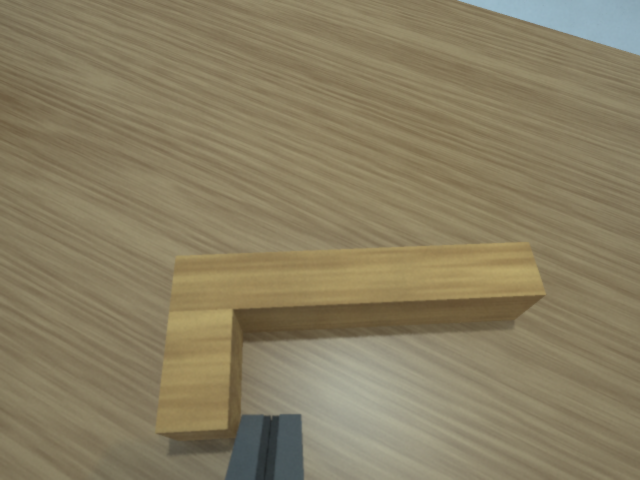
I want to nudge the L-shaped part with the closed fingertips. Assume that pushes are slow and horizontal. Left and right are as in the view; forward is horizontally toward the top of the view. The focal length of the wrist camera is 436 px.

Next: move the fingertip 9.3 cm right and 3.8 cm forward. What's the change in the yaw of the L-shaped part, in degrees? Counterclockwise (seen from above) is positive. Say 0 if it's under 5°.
0

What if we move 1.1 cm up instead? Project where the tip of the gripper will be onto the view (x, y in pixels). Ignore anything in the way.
[268, 422]
